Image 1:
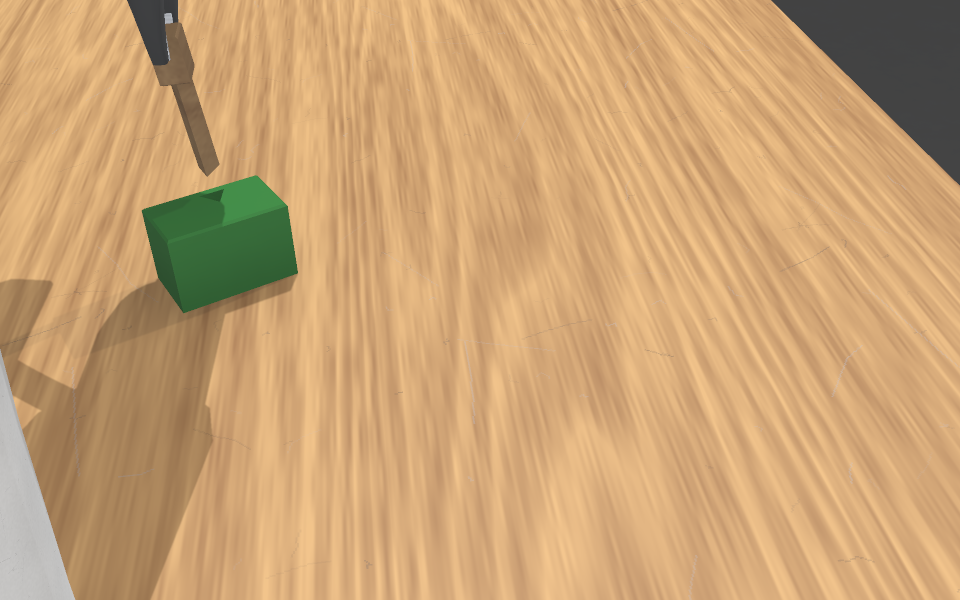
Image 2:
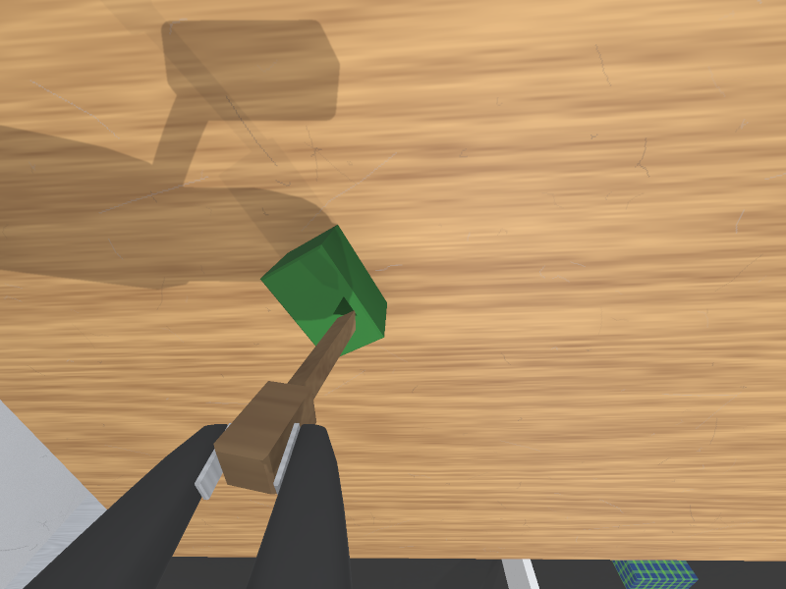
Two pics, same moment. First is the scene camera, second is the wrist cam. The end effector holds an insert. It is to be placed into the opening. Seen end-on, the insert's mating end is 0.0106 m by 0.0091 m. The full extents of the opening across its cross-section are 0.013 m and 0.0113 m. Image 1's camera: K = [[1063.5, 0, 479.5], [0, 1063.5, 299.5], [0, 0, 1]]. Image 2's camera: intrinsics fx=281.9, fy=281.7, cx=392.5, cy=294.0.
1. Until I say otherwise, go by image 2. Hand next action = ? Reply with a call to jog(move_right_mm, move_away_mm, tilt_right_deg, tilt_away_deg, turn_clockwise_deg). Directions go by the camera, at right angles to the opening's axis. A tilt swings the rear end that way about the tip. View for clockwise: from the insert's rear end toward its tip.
jog(-4.0, 2.9, 10, 0, -29)
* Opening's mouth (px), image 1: (214, 195)
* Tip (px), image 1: (208, 170)
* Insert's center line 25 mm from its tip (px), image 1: (195, 128)
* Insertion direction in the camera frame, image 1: [0.03, 0.82, 0.57]
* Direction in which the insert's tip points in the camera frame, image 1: [0.08, 0.71, 0.70]
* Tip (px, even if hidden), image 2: (349, 318)
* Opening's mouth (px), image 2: (344, 308)
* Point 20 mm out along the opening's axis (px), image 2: (336, 330)
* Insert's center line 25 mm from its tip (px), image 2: (329, 347)
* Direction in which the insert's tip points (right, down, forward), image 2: [0.19, -0.40, 0.90]
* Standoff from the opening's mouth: 11.6 mm
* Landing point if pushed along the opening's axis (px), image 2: (353, 306)
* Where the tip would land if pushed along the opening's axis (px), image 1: (212, 191)
